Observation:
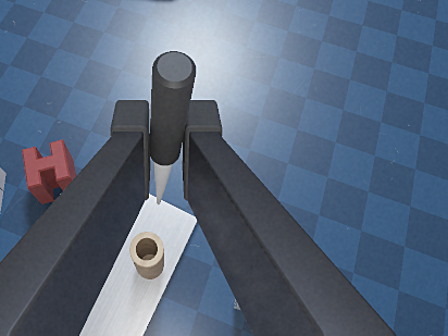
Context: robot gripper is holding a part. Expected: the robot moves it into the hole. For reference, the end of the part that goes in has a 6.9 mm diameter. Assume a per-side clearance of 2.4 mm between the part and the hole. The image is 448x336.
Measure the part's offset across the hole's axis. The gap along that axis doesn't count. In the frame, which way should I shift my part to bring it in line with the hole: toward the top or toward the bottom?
bottom
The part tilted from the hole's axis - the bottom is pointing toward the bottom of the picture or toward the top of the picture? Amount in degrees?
down, 1 deg
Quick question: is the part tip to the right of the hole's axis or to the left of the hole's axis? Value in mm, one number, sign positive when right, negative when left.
7.1
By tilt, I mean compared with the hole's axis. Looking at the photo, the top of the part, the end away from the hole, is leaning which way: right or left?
right
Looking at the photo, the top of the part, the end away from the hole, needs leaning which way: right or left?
left
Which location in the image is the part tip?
(158, 203)
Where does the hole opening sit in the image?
(146, 249)
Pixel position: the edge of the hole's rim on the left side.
(135, 249)
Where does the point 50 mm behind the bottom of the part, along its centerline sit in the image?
(163, 158)
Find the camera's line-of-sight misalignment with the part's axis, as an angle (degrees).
16 deg
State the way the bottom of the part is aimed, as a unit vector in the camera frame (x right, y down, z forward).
[-0.05, 0.47, 0.88]
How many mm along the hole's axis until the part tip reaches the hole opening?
Hard to tell when looking along the axis: roughly 45 to 71 mm. A look from the side would settle it.
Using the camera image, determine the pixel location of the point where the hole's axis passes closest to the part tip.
(140, 221)
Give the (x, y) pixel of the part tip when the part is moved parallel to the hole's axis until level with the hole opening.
(160, 235)
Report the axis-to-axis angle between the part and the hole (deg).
3 deg
